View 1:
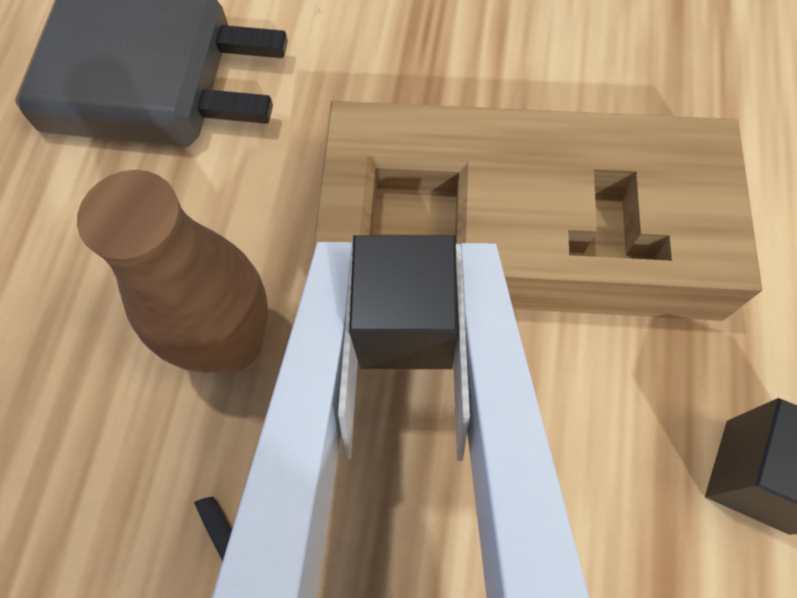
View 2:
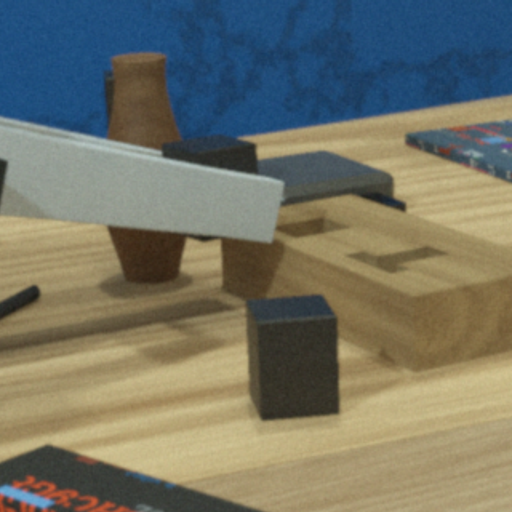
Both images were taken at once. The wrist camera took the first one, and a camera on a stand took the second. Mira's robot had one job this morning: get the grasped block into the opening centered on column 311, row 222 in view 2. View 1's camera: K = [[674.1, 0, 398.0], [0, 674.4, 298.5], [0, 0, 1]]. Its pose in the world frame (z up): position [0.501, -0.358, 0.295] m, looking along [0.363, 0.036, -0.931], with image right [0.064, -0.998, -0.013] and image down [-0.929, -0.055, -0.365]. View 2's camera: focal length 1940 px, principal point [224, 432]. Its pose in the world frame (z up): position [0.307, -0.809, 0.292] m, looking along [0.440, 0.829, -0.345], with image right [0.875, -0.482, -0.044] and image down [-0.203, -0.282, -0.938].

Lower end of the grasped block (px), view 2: [213, 231]
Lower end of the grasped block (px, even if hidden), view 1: [407, 326]
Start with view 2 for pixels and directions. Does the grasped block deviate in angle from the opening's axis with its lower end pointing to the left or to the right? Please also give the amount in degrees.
Right, 0.6 deg
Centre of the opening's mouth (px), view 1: [414, 202]
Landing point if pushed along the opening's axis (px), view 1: [407, 330]
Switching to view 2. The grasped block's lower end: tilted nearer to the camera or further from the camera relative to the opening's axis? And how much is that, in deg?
Nearer, 1.2 deg
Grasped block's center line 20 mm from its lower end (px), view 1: [404, 290]
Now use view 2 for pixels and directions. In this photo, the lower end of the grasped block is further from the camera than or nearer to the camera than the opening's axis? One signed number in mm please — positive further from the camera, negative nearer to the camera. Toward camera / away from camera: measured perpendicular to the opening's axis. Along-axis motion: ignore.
-15
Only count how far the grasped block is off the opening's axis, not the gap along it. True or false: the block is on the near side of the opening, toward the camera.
True
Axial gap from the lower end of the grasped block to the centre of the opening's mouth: 3 mm
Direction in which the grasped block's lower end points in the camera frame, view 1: [0.04, 0.37, 0.93]
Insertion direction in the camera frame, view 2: [0.04, 0.94, 0.34]
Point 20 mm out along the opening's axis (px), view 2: [308, 152]
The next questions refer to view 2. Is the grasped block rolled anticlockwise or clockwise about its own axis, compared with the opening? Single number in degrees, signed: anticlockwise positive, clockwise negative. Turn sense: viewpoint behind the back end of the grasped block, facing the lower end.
+2.8
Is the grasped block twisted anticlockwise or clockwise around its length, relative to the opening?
Anticlockwise
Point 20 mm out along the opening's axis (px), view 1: [415, 153]
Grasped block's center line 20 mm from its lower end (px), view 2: [209, 158]
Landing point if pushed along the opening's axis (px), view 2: [214, 240]
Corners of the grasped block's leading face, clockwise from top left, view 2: [169, 231], [224, 221], [258, 231], [202, 242]
